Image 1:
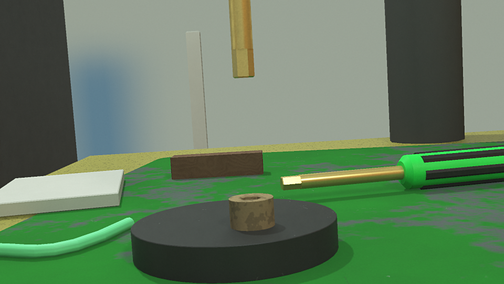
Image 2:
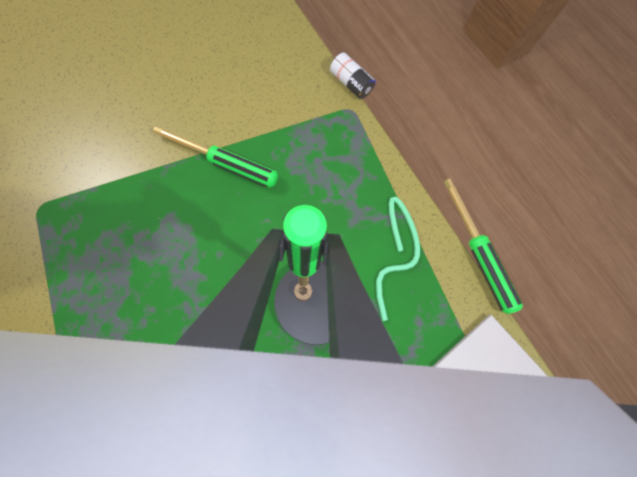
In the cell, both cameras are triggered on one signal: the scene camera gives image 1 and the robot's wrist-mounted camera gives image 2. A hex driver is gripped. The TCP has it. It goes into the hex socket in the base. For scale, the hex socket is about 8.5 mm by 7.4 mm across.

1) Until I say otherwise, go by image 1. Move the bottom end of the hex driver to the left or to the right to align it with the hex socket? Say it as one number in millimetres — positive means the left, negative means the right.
0.1
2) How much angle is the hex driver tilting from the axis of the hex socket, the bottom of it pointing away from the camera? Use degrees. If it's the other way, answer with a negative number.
0
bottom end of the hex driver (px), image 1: x=243, y=77
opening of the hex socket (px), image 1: x=250, y=197
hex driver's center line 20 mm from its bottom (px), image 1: x=240, y=20
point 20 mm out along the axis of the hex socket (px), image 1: x=247, y=142
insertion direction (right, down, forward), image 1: [0.06, 0.99, 0.09]
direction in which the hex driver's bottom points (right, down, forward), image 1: [0.06, 0.99, 0.09]
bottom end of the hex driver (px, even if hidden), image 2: x=303, y=282
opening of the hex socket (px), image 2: x=303, y=290
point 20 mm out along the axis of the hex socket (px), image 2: x=303, y=287
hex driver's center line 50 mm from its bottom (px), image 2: x=303, y=269
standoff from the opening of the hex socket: 43.2 mm
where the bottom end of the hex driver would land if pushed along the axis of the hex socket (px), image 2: x=303, y=291
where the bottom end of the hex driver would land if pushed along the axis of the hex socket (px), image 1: x=251, y=197
